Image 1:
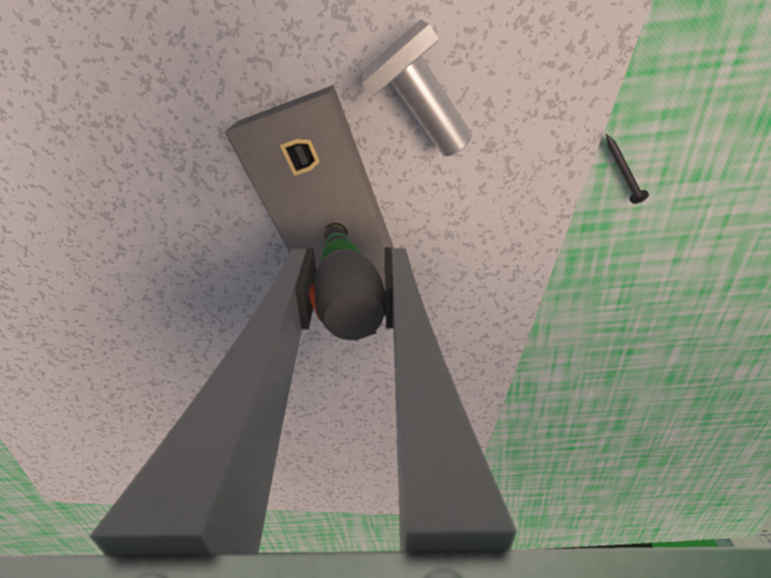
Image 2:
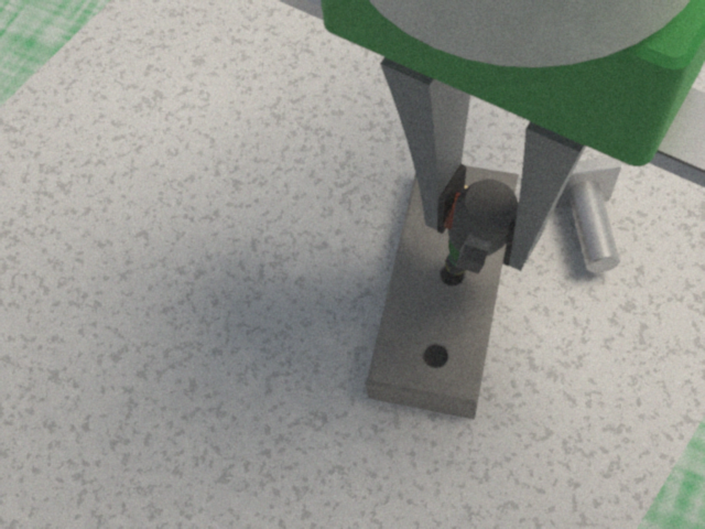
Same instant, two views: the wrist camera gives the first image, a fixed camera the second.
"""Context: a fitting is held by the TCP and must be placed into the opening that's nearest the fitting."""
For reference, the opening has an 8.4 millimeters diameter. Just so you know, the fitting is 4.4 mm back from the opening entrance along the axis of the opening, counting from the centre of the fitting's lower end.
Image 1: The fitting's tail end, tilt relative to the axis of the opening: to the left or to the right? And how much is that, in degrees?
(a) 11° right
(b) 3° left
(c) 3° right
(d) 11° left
a
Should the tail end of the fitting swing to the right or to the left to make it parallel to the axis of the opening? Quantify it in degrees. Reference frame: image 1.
11° left
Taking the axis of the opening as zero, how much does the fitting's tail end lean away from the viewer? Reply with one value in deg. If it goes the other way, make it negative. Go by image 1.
-3
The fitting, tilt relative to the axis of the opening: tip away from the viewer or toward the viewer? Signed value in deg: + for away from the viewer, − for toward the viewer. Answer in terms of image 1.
3
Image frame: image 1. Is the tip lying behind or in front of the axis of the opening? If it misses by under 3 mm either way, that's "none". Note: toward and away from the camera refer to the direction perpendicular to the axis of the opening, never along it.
none
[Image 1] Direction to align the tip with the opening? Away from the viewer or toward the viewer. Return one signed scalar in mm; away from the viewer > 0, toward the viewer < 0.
2
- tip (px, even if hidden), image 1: (335, 233)
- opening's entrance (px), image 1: (336, 233)
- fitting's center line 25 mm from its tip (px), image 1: (343, 268)
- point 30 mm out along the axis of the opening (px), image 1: (327, 277)
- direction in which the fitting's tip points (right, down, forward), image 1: [-0.20, -0.55, 0.81]
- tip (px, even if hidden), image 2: (456, 264)
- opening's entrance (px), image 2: (452, 274)
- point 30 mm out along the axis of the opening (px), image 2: (455, 234)
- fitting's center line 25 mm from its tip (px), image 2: (472, 236)
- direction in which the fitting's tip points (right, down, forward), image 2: [-0.12, 0.36, 0.93]
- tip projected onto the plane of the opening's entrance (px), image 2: (455, 270)
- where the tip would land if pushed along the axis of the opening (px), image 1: (336, 228)
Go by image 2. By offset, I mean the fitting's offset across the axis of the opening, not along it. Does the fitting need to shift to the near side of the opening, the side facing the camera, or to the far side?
near
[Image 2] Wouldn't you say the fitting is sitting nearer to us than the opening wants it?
No
